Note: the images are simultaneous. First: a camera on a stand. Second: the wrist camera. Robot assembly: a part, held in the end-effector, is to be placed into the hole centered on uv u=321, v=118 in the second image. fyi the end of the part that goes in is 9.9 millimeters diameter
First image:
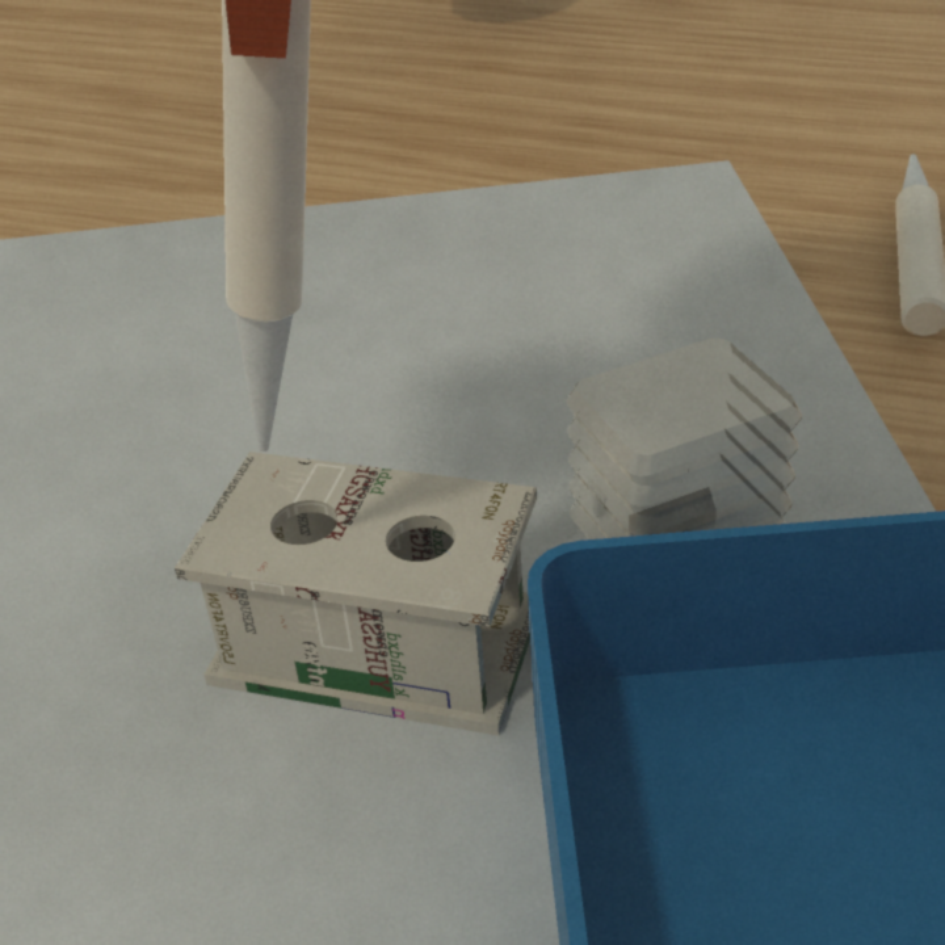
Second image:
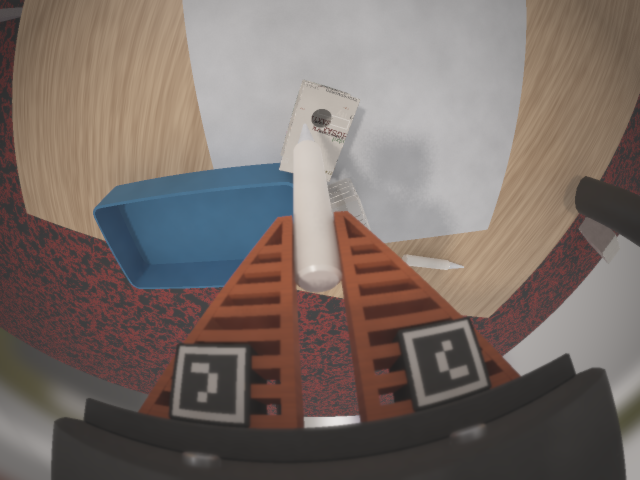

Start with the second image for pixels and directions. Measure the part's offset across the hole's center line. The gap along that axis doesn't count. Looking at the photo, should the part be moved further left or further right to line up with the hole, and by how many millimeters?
Further right, 12 mm
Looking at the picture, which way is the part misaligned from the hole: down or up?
Up
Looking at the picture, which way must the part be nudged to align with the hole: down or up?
Down
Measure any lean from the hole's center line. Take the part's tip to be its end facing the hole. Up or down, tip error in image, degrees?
Up 10°
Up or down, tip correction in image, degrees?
Down 10°
